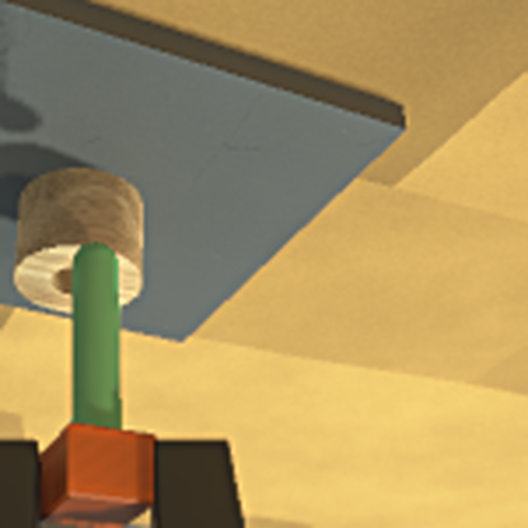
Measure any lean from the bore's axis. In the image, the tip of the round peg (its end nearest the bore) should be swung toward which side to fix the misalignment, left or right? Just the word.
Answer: right
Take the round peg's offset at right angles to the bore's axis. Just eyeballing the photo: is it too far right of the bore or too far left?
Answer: It's too far right.
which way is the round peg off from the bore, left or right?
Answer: right
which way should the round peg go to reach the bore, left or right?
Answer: left
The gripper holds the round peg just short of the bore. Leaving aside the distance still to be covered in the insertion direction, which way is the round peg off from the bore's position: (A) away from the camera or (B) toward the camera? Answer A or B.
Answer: B
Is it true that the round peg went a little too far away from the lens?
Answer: No
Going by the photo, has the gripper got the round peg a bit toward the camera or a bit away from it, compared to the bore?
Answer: A bit toward the camera, 13 mm.
